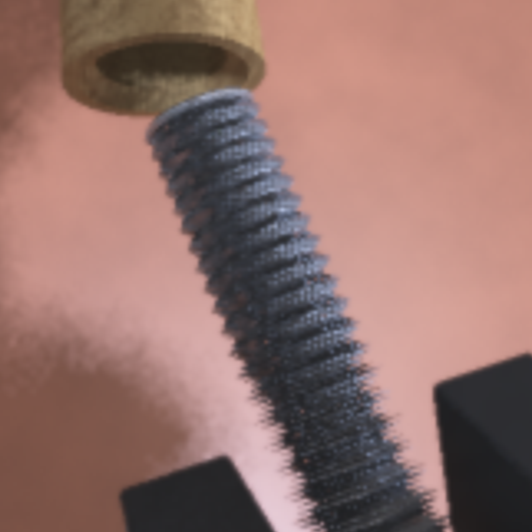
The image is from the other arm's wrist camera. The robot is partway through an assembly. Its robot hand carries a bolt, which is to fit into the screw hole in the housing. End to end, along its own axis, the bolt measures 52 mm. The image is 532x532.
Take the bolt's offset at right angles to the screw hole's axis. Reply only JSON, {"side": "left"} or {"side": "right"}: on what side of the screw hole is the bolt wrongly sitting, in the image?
{"side": "right"}
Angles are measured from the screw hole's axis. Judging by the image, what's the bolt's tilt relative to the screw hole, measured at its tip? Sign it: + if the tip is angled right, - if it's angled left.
-16.0°
